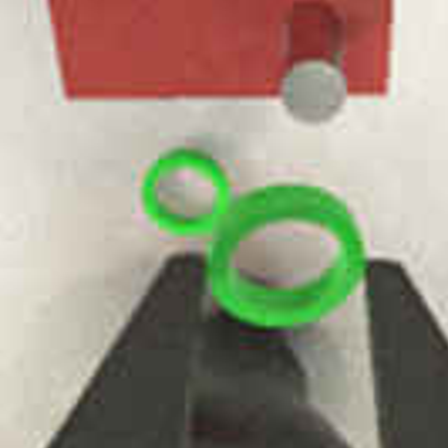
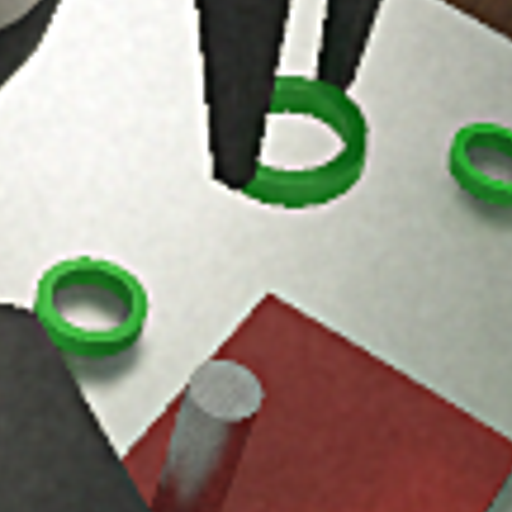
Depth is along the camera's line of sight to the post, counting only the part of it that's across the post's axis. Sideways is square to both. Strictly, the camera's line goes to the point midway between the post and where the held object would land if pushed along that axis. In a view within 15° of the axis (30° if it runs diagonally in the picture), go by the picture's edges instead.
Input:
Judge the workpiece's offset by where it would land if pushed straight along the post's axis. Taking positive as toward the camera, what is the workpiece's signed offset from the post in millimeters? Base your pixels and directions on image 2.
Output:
-5.9 mm
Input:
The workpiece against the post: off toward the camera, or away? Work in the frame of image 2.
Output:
away
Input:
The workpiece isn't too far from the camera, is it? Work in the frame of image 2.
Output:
Yes, it is.
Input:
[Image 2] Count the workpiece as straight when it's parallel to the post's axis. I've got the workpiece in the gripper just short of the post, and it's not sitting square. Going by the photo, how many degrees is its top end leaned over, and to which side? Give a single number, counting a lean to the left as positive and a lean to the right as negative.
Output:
9°
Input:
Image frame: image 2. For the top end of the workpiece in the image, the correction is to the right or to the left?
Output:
right
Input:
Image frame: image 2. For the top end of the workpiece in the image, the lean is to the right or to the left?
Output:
left
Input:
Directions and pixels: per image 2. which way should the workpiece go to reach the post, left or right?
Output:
right
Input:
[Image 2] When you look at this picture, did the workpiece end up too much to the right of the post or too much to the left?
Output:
left
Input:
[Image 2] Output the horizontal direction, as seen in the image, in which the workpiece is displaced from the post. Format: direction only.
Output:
left
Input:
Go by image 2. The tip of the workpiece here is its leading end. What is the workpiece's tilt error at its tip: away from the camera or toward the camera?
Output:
The tip is off by 5° away from the camera.
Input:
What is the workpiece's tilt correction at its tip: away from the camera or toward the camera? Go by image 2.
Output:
The tip needs 5° toward the camera.
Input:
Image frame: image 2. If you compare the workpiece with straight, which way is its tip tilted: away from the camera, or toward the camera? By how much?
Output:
Away from the camera, 5 degrees
